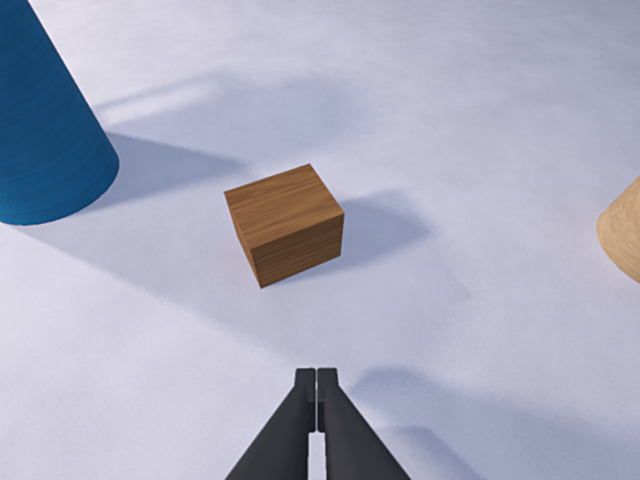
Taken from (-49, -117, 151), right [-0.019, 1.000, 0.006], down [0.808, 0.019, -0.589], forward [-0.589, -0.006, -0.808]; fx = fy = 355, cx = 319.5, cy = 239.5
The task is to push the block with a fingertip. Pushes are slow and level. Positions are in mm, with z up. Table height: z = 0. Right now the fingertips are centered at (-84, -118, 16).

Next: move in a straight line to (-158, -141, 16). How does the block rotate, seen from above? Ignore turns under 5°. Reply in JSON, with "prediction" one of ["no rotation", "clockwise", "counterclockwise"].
{"prediction": "clockwise"}
